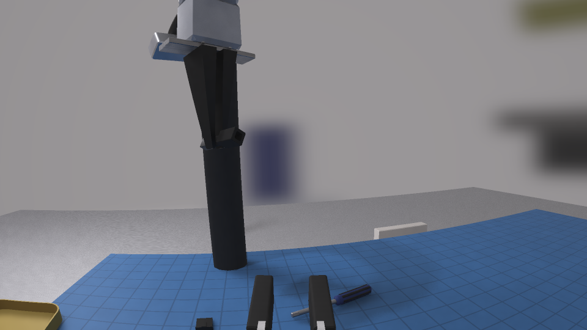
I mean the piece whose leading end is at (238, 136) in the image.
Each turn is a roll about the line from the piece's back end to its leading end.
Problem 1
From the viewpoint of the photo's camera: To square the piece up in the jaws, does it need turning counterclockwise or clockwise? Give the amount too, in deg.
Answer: 29 deg counterclockwise
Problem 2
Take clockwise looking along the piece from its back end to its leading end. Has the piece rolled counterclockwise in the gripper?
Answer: Yes
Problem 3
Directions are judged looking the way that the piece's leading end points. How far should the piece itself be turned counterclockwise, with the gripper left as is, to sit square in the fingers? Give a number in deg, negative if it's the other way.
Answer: -29
